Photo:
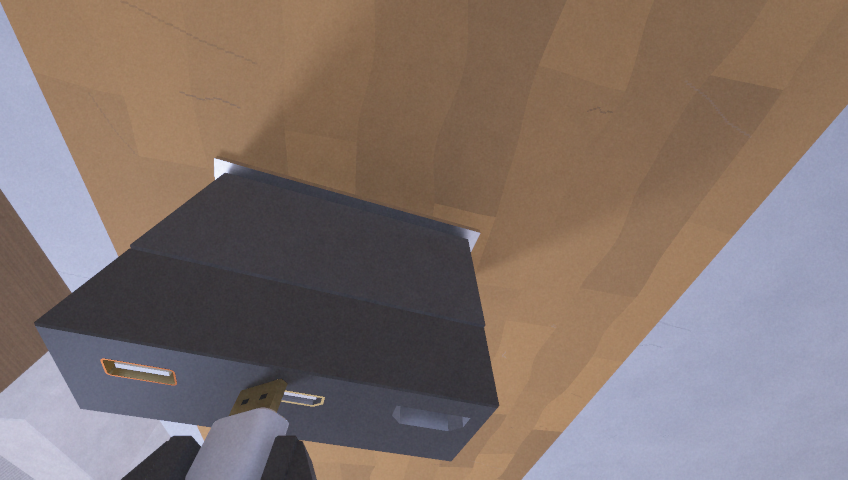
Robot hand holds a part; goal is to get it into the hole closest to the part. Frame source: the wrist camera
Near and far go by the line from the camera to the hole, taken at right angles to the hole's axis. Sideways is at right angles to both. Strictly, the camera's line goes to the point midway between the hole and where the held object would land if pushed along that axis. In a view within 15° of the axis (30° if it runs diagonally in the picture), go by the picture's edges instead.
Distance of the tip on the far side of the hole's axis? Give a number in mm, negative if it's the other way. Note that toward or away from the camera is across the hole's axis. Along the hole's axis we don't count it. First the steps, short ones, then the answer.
Tip at [266, 388], hole at [295, 398]
Gap along the axis ≈ 0.4 mm
Pushed straight in, it lands at [267, 386]
Its miss has a component of 4.8 px towards the camera
Scale that way ≈ 1.9 px/mm
Offset = 4.8 / 1.9 = 2.5 mm
Final answer: -2.5
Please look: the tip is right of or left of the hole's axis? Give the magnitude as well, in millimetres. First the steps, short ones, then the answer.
Tip at [266, 388], hole at [295, 398]
Gap along the axis ≈ 0.4 mm
Pushed straight in, it lands at [267, 386]
Its miss has a component of 31.1 px left
Scale that way ≈ 3.68 px/mm
Offset = 31.1 / 3.68 = 8.5 mm
Final answer: Left, 8.5 mm
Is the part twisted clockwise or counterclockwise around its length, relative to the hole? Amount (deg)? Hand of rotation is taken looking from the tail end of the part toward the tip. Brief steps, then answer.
Across its tip, its midline runs from [261, 383] to [272, 392]
Matched to the hole, that would run from [266, 383] to [266, 392]
So it's rolled about 43° counterclockwise
Final answer: Counterclockwise, 43°
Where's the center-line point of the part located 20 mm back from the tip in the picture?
[230, 472]
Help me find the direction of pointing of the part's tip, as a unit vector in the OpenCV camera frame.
[0.00, -0.57, 0.82]
